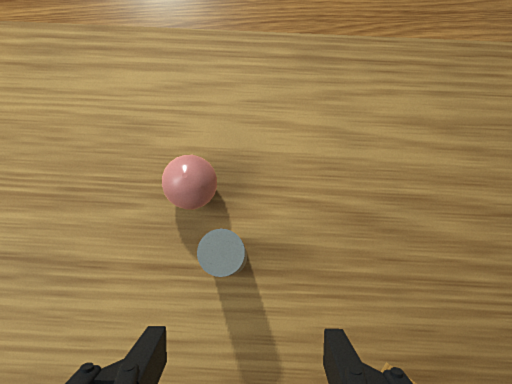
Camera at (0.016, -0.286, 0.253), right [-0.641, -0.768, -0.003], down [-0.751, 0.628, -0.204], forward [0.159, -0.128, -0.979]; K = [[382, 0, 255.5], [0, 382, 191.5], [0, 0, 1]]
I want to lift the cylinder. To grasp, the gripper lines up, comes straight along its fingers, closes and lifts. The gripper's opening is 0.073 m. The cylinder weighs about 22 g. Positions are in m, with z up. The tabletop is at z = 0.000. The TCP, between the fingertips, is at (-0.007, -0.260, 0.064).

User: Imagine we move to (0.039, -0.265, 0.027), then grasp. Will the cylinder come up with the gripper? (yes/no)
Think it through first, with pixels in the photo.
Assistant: Open fingertips: (140, 261) and (266, 263)
Their height above the table: 0.027 m
Way in: clear.
The fingers overlap it by 0.025 m from their tips.
Width at the pads: 0.024 m
Once gripped, the pads press on it head-on.
Weight: about 22 g
Center of mass: (224, 254)
The pads can hold that.
Answer: yes

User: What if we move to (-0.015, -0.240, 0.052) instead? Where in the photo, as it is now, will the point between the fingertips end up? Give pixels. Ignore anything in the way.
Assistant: (226, 383)

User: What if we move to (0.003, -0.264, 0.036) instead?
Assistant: (240, 316)
